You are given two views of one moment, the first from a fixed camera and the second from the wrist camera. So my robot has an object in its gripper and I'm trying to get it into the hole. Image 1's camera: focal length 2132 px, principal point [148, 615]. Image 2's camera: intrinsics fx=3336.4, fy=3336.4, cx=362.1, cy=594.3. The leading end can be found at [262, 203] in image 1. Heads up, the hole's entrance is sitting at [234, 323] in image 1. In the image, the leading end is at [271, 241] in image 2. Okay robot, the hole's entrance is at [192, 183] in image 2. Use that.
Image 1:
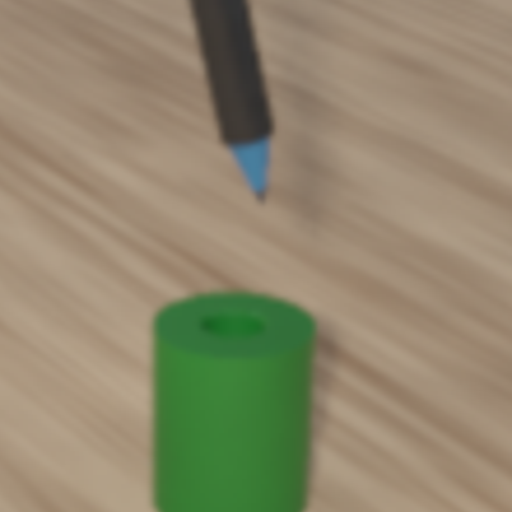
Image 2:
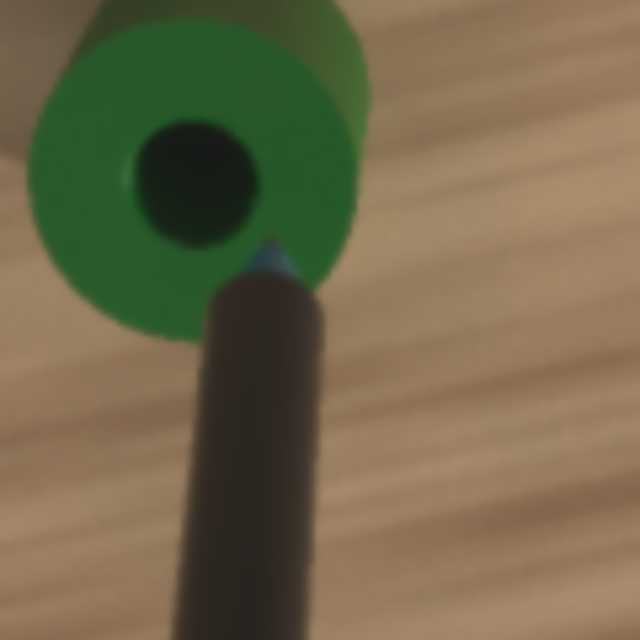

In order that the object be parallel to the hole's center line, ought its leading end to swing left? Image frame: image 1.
Yes
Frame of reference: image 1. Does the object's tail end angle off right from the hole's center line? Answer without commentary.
No
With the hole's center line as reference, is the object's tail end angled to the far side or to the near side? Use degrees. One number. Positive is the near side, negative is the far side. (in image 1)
6
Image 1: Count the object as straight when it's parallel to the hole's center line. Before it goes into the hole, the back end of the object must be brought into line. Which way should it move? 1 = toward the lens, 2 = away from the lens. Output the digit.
2
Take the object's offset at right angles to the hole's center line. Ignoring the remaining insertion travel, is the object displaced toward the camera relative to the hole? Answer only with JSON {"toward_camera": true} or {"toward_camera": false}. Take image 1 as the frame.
{"toward_camera": true}
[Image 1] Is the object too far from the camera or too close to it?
Too close to the camera, by 6.0 mm.
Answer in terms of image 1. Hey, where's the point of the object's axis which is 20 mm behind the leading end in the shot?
[233, 67]
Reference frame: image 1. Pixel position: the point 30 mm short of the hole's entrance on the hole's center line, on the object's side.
[239, 121]
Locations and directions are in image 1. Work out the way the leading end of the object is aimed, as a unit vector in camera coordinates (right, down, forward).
[0.23, 0.78, 0.59]
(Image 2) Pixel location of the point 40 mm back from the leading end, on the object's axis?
[243, 590]
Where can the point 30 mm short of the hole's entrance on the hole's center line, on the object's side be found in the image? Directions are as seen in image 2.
[155, 299]
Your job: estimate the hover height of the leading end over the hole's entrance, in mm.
20.6 mm
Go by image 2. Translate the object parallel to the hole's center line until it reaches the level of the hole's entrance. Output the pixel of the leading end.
[287, 166]
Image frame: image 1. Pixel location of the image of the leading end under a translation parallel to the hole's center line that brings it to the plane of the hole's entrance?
[258, 341]
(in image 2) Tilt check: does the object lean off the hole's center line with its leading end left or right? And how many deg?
Left, 1°
